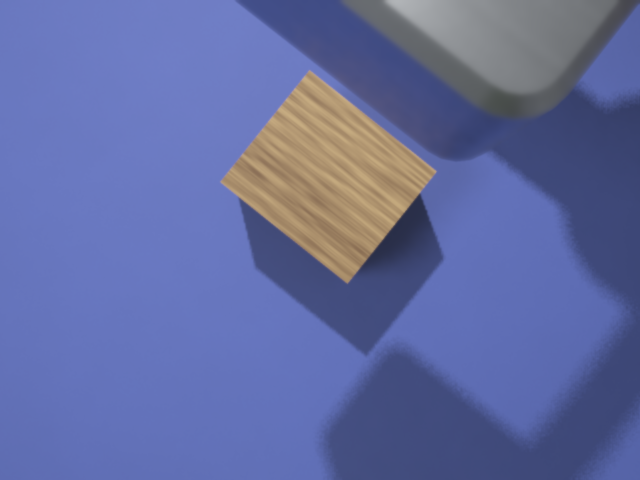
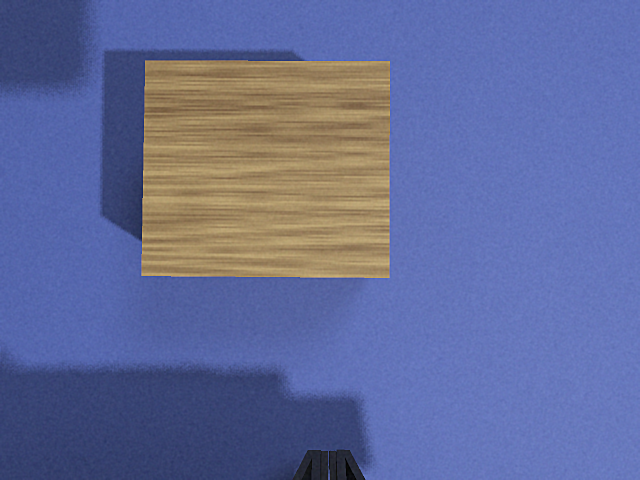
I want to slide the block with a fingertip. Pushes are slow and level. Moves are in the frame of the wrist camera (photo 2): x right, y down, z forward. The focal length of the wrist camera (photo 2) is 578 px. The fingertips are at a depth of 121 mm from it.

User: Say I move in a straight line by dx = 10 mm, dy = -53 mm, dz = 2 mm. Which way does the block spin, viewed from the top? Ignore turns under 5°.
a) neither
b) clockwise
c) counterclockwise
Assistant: c
